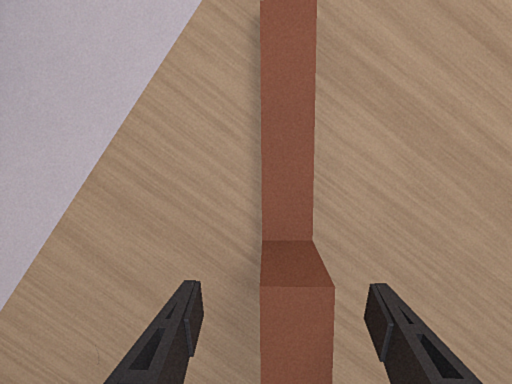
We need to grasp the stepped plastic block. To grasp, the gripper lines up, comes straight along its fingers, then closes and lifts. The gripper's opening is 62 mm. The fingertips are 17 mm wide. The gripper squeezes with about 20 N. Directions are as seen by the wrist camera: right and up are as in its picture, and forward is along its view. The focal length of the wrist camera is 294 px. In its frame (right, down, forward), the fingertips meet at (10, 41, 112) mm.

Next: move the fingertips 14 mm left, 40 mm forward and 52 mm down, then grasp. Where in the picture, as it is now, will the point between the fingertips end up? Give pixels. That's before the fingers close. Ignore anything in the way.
(248, 371)

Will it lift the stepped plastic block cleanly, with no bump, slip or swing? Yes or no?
No

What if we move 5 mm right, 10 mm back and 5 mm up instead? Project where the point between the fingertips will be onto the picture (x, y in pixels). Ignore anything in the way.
(300, 295)

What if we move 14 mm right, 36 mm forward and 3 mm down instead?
(304, 279)

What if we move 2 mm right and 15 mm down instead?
(289, 338)
